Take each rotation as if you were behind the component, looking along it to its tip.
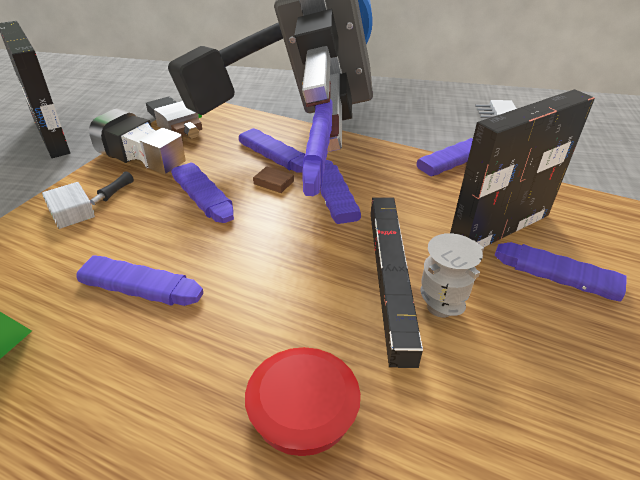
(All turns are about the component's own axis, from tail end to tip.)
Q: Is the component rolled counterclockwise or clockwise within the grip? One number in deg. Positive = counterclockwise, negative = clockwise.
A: 15

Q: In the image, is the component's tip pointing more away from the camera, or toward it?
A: toward

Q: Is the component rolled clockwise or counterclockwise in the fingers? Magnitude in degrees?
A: 15° counterclockwise
